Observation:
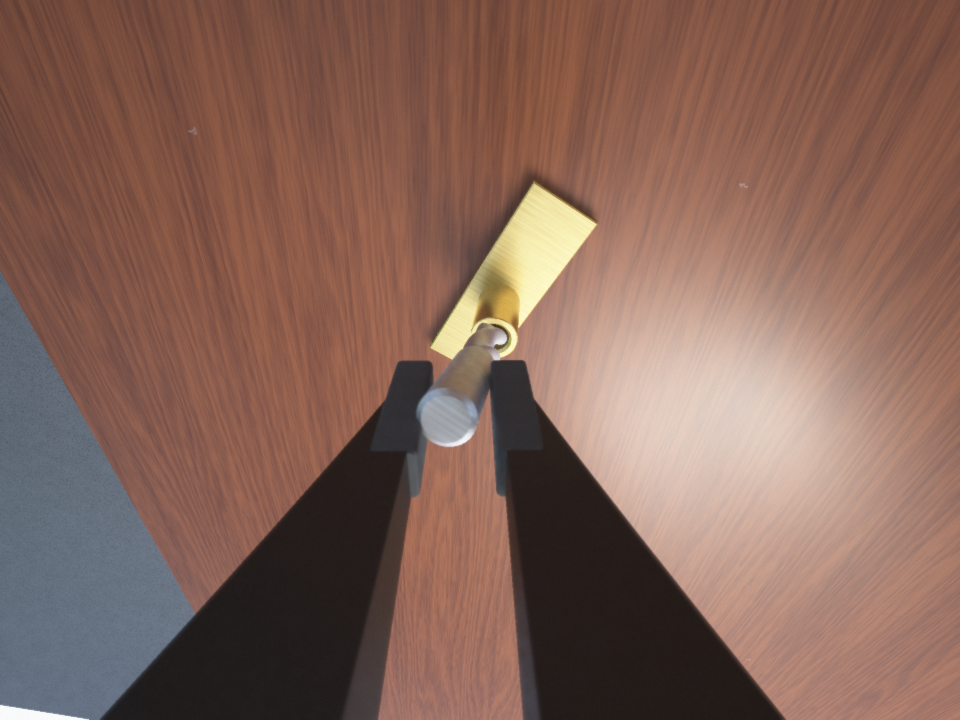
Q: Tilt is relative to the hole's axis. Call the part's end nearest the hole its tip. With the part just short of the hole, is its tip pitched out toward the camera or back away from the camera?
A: Back away from the camera
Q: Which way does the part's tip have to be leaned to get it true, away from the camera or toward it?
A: Toward
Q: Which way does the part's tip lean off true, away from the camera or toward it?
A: Away
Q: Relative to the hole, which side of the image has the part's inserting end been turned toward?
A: Right
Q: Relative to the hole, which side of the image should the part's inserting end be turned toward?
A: Left
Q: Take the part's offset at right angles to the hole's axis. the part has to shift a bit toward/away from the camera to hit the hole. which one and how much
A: away, 6 mm
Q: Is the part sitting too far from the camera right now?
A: No
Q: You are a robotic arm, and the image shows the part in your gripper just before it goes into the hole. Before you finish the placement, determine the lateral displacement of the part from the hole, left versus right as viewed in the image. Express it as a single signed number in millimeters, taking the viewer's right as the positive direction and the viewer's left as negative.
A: -1 mm
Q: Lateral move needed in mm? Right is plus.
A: 1 mm
